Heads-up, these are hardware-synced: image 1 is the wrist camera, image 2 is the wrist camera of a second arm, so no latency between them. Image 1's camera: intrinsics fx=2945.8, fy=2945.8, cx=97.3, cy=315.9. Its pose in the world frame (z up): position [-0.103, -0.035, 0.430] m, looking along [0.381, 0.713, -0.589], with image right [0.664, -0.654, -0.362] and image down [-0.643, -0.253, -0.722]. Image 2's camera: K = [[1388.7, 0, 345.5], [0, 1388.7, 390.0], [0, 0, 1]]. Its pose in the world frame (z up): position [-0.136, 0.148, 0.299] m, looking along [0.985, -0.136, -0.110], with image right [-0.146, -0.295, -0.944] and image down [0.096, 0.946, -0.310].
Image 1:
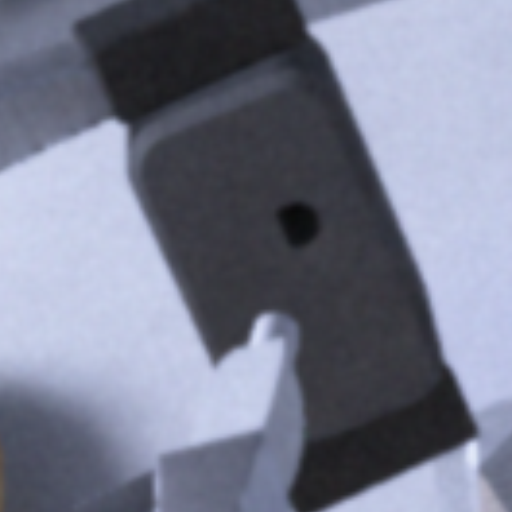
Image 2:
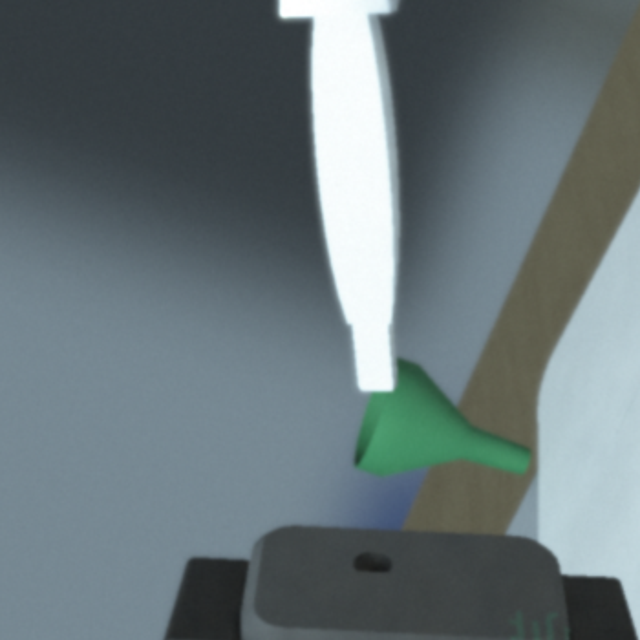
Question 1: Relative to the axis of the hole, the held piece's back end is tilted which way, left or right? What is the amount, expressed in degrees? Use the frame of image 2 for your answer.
Left, 6°

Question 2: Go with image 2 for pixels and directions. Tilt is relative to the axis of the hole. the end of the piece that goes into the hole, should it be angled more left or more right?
left

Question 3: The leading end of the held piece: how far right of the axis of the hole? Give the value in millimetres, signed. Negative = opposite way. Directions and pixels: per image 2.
-0.3

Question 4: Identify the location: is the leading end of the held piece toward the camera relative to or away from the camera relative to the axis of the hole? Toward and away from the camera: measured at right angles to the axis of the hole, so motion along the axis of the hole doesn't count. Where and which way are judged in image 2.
Toward

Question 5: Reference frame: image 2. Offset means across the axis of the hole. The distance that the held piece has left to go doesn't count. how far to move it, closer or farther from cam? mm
farther, 3.0 mm

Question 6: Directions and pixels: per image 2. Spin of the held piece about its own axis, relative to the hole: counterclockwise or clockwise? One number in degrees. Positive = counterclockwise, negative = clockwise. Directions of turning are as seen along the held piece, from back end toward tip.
-5

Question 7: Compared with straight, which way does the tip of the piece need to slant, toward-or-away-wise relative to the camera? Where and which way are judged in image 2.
Toward the camera

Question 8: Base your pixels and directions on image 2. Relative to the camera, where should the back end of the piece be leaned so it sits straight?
Away from the camera
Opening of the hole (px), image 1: [296, 224]
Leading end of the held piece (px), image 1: [275, 334]
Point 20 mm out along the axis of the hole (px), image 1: [307, 303]
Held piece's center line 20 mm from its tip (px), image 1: [253, 413]
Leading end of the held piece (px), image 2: [378, 384]
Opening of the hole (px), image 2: [372, 564]
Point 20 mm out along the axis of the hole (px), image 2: [379, 410]
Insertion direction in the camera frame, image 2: [-0.03, 0.85, 0.52]
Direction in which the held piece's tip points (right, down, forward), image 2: [0.09, 0.80, 0.59]
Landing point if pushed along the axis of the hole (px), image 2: [368, 581]
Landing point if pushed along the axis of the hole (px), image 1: [264, 234]
